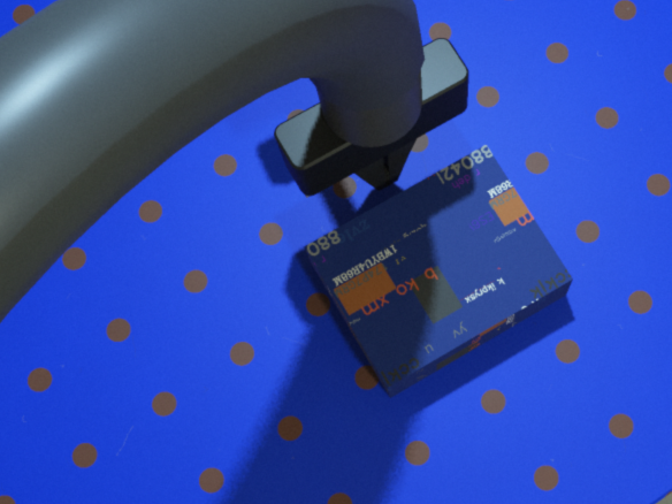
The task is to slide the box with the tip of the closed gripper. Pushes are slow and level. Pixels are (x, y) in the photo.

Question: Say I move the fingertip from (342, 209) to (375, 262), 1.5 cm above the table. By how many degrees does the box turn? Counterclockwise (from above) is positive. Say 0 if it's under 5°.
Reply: 10
